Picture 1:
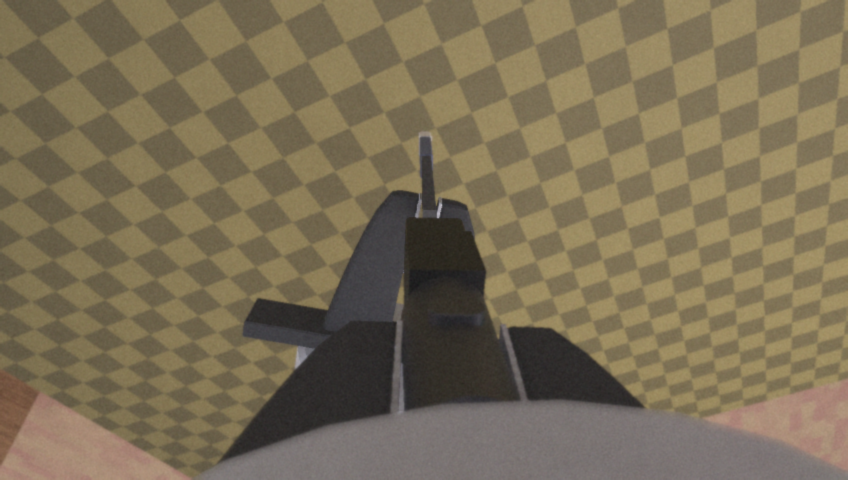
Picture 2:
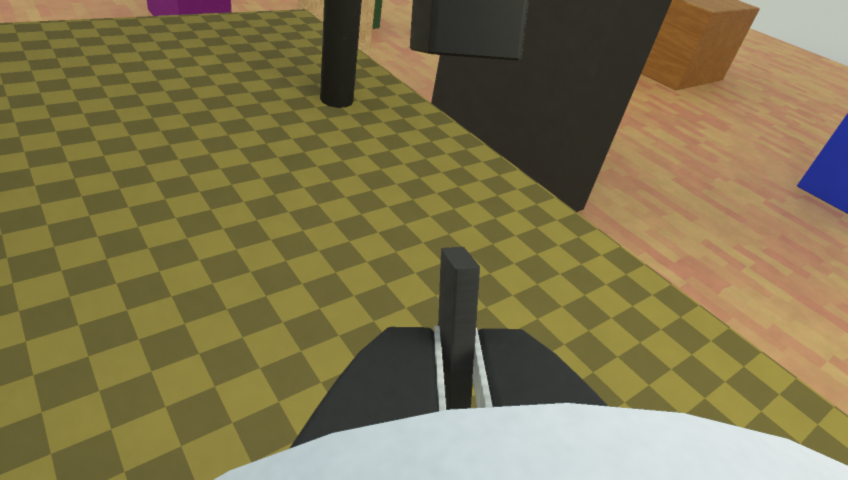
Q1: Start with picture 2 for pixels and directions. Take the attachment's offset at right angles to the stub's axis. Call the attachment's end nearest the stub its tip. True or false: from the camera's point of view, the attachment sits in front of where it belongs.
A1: False
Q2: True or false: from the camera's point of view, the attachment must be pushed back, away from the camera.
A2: False
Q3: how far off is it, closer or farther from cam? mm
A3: farther, 3.9 mm
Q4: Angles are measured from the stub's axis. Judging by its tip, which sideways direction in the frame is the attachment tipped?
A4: Left
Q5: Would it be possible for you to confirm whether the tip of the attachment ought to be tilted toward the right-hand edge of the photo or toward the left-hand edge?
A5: It ought to be tilted toward the right-hand edge.
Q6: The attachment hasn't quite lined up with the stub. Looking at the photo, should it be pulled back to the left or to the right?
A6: It should be pulled back to the right.
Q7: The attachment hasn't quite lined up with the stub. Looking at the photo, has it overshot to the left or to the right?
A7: It has overshot to the left.
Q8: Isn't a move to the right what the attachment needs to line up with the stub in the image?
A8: Yes
